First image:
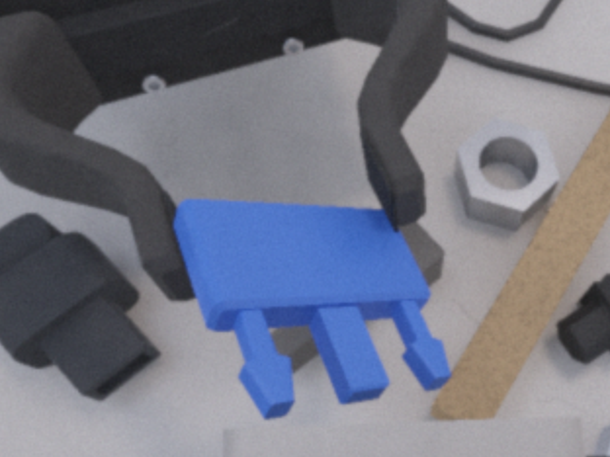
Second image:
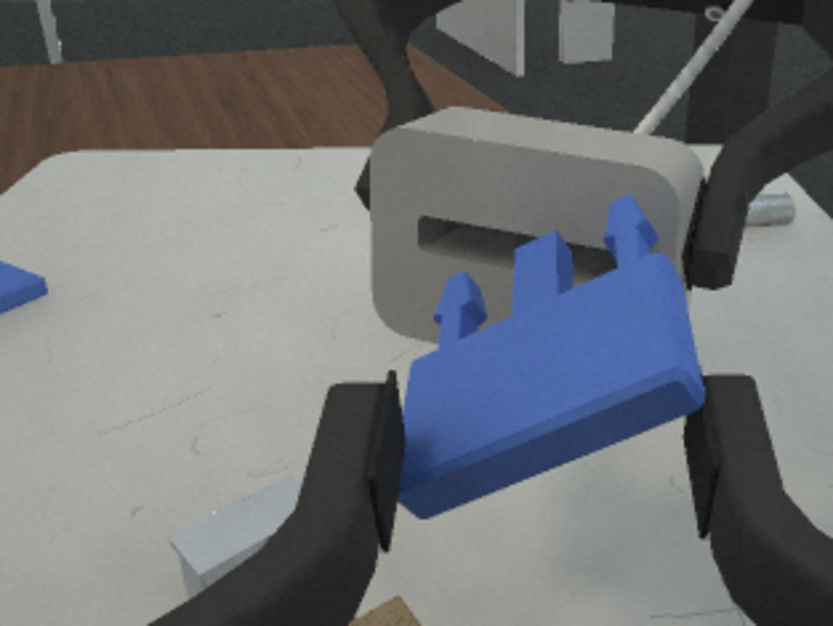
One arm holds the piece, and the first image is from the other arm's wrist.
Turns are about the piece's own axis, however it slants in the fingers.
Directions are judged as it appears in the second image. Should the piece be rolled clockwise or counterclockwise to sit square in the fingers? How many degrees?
Clockwise, 30 degrees

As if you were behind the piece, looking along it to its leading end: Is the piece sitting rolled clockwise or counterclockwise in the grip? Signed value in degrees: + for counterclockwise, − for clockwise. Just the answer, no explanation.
30
